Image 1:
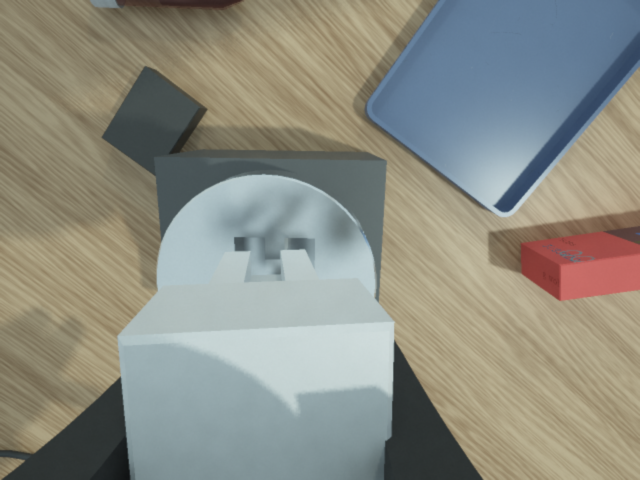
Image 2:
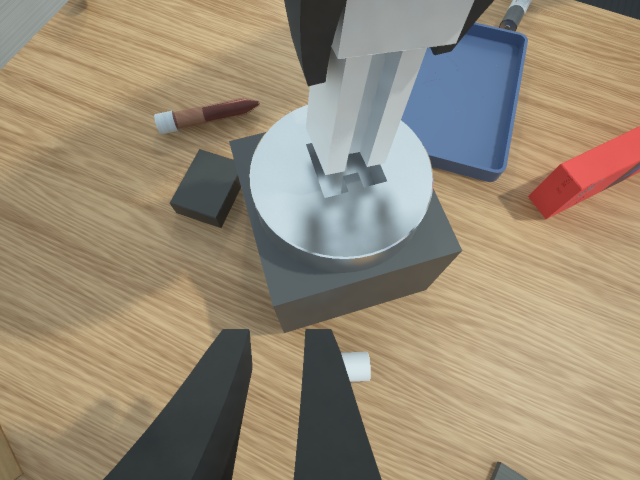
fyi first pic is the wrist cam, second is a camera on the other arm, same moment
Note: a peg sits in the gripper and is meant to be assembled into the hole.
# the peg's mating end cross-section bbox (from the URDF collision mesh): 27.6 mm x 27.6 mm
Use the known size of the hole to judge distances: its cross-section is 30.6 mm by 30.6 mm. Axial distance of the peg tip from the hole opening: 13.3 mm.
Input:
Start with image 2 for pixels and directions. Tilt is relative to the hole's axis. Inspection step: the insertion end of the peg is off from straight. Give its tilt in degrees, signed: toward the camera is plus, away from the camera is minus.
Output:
8°

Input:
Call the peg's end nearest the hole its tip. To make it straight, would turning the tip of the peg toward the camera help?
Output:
No

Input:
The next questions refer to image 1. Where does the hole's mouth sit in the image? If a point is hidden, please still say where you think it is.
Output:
(275, 275)

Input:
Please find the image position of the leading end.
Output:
(266, 288)

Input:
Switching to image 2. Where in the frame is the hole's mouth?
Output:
(345, 162)

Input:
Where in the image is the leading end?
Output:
(344, 146)

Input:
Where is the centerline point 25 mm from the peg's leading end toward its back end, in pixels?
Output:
(354, 102)

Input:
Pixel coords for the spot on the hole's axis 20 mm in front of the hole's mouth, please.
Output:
(349, 136)

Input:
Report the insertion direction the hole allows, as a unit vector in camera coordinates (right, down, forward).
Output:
[-0.01, 0.38, 0.93]

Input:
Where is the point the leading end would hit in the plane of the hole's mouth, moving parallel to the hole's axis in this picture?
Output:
(342, 163)

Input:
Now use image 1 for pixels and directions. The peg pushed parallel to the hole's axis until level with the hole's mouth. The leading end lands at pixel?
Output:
(271, 275)
